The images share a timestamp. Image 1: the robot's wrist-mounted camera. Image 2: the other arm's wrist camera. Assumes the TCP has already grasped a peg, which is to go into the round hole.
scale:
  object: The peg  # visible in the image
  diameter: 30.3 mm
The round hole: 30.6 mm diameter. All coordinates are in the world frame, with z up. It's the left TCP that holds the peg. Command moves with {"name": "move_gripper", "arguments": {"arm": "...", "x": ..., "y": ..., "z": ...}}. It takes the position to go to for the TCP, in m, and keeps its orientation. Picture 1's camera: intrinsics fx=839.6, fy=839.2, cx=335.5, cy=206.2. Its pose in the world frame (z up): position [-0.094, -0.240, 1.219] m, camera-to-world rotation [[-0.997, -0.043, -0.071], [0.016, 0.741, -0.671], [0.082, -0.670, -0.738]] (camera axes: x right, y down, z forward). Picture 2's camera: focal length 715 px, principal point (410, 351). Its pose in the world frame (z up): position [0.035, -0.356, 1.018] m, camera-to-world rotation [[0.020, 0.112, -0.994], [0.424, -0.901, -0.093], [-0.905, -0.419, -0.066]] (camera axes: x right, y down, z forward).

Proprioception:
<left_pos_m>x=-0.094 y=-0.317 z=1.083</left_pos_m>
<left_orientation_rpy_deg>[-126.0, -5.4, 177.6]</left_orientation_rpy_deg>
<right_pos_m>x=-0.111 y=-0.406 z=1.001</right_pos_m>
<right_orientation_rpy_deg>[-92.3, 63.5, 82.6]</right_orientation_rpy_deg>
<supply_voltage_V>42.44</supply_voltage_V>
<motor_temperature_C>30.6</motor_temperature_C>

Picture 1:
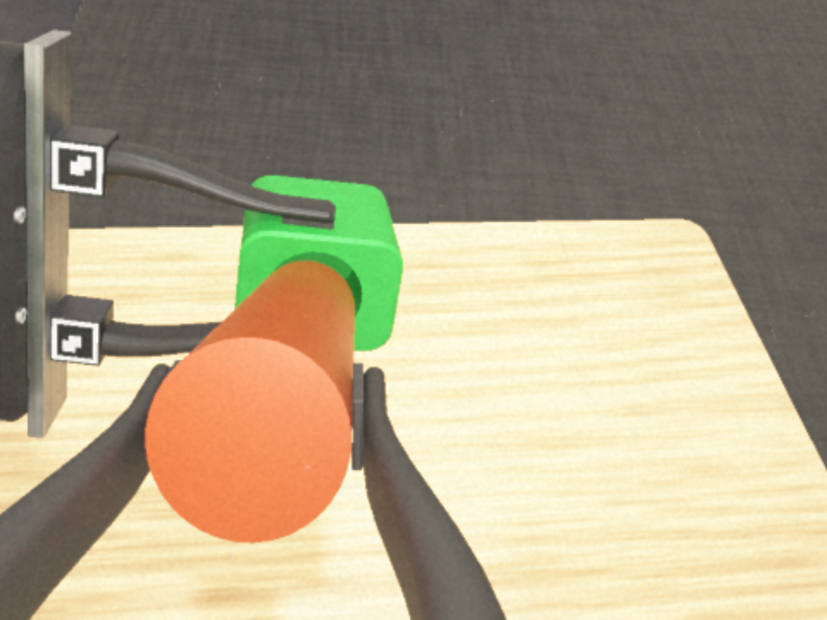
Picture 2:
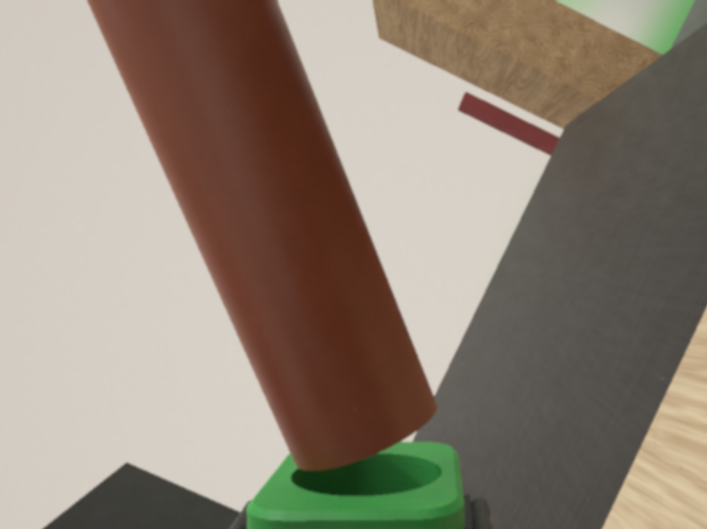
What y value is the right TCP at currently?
-0.406

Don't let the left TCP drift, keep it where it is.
{"name": "move_gripper", "arguments": {"arm": "left", "x": -0.094, "y": -0.317, "z": 1.083}}

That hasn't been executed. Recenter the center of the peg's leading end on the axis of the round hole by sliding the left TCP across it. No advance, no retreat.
{"name": "move_gripper", "arguments": {"arm": "left", "x": -0.097, "y": -0.317, "z": 1.083}}
